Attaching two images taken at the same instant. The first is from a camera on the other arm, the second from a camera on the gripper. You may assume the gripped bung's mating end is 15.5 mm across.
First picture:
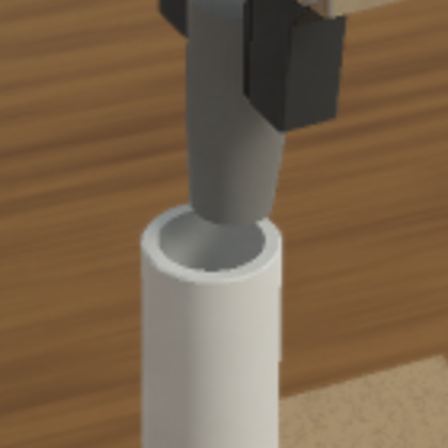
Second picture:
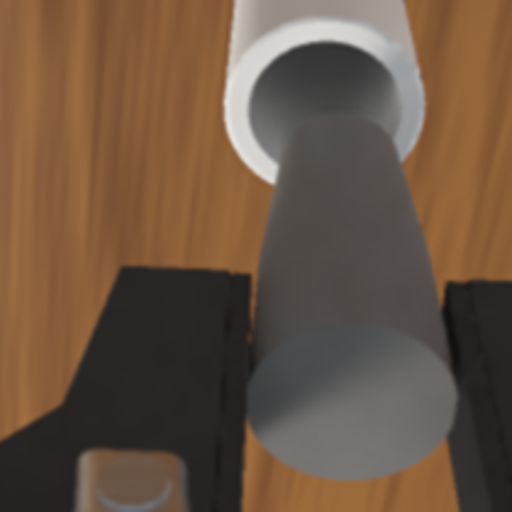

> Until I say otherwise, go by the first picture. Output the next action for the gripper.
Swing the gripped bung's rear end 3° to the left, pivoting on its tip. Shift the gripped bung 2.8 mm to the left and 3.3 mm toward the viewer. Then guide it straight in.
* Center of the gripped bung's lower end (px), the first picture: (231, 203)
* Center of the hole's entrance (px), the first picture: (211, 239)
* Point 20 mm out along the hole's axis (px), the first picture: (212, 122)
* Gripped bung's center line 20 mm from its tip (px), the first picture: (238, 85)
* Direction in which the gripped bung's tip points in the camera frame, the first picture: [-0.05, 0.92, 0.38]
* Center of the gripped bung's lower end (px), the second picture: (339, 166)
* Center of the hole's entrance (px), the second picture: (324, 111)
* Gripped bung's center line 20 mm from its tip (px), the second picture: (345, 286)
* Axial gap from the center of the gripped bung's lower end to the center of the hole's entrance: 4.2 mm
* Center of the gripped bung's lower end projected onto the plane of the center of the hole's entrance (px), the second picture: (337, 146)
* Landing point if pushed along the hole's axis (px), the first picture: (230, 226)

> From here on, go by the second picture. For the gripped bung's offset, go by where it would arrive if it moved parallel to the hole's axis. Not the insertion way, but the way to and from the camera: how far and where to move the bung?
4.2 mm closer to the camera

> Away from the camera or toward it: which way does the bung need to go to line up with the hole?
toward

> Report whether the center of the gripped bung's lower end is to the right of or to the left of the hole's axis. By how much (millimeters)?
1.1 mm right
